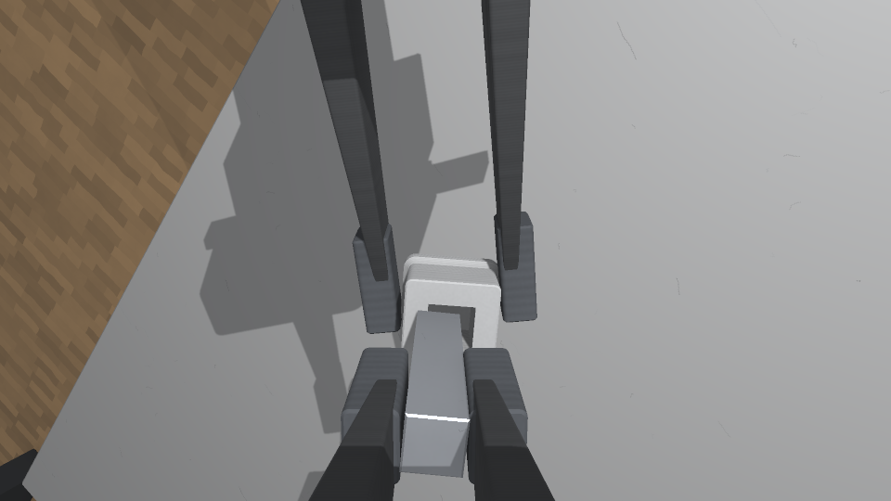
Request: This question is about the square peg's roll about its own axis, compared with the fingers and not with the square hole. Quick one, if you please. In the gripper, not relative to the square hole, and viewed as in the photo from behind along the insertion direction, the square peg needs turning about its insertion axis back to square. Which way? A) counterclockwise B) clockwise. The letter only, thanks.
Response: A
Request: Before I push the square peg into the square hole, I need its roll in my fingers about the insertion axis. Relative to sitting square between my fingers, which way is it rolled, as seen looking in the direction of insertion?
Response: Clockwise
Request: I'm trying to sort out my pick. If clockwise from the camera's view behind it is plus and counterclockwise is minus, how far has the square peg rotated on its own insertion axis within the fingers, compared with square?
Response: 6°
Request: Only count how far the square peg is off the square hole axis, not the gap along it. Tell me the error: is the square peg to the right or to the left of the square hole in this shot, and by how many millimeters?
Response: To the left, 3.4 millimeters
